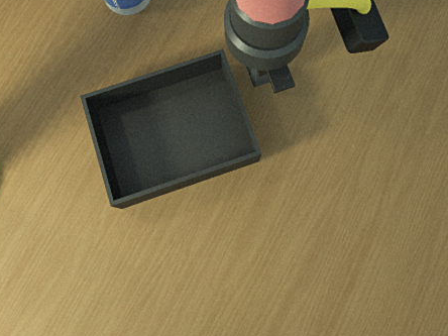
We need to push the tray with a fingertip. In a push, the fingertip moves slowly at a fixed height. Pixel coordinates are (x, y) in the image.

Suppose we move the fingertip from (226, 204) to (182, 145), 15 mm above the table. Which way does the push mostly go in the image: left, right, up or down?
up

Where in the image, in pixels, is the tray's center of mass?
(173, 130)

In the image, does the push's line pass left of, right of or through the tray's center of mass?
Through it

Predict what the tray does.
It slides along with almost no turn.
